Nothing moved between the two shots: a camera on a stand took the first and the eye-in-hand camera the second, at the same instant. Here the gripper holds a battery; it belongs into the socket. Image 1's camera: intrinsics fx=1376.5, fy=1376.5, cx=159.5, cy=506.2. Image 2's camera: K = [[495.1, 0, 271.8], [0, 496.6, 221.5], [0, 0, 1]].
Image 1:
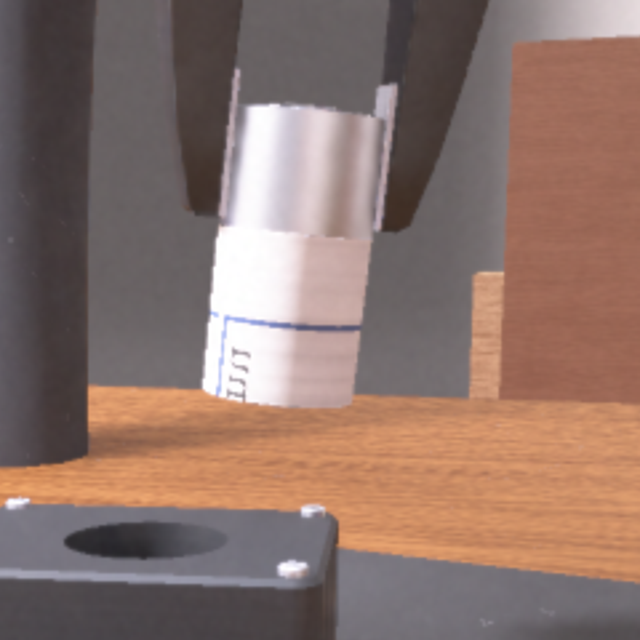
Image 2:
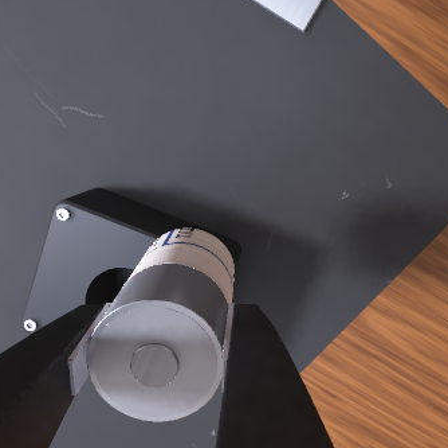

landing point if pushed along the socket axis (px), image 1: [276, 508]
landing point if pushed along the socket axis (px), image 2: [203, 252]
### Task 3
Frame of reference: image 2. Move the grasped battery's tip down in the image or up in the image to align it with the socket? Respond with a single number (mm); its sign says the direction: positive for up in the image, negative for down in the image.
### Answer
-24.0
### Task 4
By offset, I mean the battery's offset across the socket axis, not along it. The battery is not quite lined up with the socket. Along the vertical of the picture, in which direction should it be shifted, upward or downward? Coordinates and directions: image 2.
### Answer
Downward
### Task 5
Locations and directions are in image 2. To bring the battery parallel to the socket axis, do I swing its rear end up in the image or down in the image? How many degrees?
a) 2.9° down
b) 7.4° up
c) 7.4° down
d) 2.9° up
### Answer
d
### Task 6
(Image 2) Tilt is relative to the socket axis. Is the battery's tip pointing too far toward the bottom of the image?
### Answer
No
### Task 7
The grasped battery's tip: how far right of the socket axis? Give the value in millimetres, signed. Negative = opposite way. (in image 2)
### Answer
34.5
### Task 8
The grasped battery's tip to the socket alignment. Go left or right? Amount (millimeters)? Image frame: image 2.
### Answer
34.5 mm left
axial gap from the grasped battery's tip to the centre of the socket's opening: 25.5 mm
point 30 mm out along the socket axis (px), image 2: [95, 337]
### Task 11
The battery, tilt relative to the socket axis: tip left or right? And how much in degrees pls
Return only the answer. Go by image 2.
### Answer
5.1° left
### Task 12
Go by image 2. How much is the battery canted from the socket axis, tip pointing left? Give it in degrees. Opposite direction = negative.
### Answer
5.1
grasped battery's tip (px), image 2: [189, 272]
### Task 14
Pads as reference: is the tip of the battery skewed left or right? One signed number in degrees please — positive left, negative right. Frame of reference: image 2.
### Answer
0.0
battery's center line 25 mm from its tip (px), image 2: [178, 301]
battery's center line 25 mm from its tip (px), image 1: [289, 282]
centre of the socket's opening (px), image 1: [146, 539]
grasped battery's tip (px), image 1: [277, 395]
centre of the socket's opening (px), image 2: [124, 305]
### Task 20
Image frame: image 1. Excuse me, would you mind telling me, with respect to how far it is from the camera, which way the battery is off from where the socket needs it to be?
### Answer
Too far from the camera
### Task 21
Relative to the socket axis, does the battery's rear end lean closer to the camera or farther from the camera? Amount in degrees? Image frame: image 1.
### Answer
1.6° closer
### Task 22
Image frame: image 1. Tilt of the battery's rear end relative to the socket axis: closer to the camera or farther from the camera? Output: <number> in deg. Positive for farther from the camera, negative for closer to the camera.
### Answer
-1.6
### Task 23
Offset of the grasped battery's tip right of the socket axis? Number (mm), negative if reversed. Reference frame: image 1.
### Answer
28.1
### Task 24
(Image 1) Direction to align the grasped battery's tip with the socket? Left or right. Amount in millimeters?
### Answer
28.1 mm left
